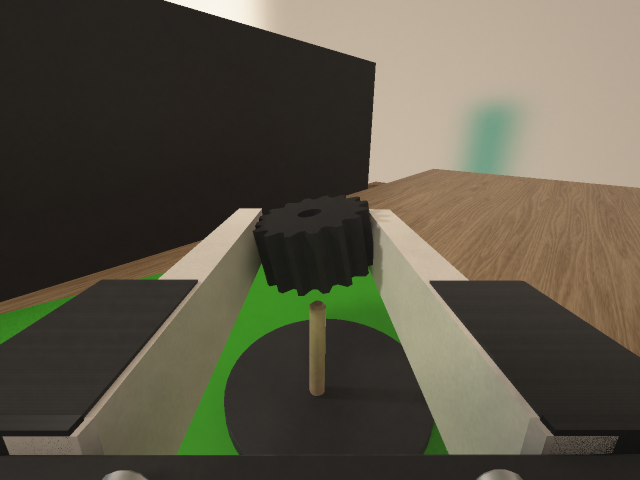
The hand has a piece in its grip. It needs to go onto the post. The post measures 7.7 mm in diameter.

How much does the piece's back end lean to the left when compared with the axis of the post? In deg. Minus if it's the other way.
11
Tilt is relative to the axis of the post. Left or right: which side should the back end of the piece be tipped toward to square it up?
Right
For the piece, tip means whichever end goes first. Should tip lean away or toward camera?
toward
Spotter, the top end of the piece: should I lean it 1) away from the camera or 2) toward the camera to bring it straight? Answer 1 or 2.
1
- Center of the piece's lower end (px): (319,264)
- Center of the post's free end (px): (317,303)
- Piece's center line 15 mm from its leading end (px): (313,232)
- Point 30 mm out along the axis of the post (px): (318,241)
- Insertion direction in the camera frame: [0.00, 0.93, 0.36]
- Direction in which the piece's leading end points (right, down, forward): [0.18, 0.91, 0.38]
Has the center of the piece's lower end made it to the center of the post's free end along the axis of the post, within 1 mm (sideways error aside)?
No
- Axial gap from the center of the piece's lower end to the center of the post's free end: 19.4 mm
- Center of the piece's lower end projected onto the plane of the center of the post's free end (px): (319,302)
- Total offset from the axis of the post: 0.9 mm
